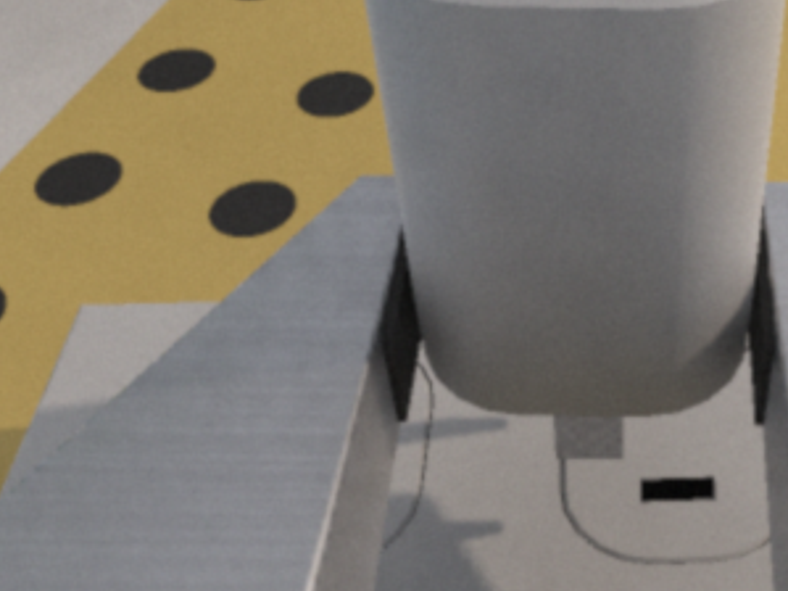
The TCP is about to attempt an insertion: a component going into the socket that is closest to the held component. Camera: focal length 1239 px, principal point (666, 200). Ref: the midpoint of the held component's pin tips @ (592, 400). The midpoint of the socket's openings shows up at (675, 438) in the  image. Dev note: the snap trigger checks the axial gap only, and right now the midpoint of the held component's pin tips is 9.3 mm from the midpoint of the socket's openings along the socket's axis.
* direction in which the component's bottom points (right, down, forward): [-0.03, 0.72, 0.69]
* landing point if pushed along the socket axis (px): (595, 457)
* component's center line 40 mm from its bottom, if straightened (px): (573, 68)
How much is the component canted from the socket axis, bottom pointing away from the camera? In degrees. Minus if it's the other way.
2
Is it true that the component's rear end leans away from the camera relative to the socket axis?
no
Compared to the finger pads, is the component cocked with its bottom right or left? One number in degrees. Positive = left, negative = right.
0
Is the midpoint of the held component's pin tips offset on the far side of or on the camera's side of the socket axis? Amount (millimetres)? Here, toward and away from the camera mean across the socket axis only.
camera's side, 2.2 mm
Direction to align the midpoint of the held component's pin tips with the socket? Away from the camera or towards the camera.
away
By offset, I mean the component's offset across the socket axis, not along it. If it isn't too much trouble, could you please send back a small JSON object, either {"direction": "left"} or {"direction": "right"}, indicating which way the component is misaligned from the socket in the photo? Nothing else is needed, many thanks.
{"direction": "left"}
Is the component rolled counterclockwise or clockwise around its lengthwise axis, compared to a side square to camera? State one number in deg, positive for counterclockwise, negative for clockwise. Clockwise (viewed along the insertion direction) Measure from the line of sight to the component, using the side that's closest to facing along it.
-3
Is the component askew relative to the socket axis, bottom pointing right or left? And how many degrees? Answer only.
left, 1°
